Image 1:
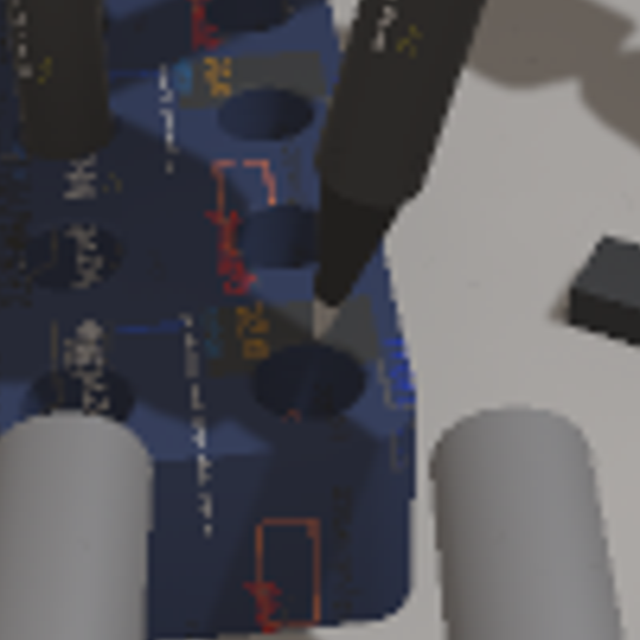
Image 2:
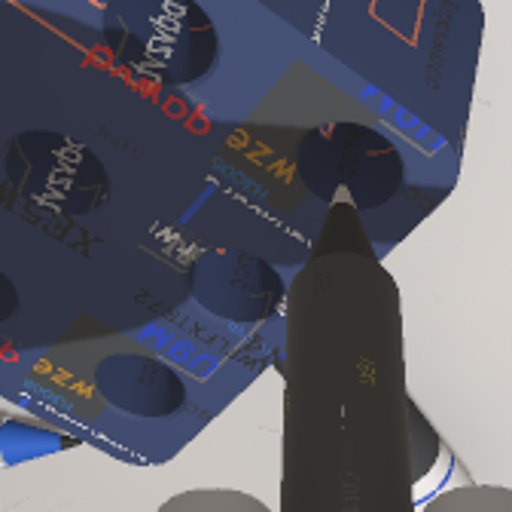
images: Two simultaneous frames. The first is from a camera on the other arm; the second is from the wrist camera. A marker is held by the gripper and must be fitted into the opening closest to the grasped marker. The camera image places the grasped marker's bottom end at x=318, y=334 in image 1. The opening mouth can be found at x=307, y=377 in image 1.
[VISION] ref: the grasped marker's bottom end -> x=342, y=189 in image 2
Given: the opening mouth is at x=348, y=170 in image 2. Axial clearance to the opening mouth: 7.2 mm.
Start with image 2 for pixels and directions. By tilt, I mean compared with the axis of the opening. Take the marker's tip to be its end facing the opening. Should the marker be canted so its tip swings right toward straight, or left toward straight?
Right

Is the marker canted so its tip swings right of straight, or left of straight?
Left

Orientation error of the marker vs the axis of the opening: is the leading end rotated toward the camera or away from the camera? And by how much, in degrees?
12° away

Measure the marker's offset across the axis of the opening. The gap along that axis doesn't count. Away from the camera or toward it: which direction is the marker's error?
Toward the camera.
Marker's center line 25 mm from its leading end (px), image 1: x=359, y=201
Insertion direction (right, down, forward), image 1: [-0.03, 0.69, 0.73]
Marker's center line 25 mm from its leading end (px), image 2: x=343, y=280
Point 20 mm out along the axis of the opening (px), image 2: x=328, y=257
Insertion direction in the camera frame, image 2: [0.10, -0.79, 0.60]
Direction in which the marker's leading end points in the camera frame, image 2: [-0.07, -0.68, 0.73]
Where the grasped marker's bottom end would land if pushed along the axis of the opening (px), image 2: x=349, y=159
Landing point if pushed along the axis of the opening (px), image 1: x=319, y=371
